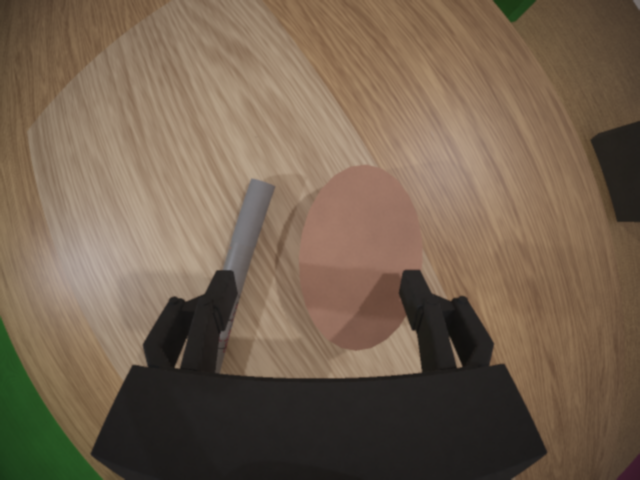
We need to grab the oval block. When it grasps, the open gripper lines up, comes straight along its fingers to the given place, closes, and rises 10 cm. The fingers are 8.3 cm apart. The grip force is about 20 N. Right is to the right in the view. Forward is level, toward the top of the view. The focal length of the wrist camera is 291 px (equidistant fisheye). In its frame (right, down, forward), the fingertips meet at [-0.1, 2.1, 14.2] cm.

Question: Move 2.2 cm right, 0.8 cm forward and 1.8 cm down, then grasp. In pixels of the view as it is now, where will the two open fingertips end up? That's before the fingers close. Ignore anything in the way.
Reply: [282, 263] and [428, 262]

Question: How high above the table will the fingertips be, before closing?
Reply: 2.8 cm

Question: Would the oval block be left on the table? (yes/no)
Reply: no

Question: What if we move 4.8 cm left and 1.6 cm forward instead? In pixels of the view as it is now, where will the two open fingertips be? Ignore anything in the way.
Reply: [153, 250] and [304, 251]

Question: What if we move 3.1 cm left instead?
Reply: [181, 280] and [339, 283]
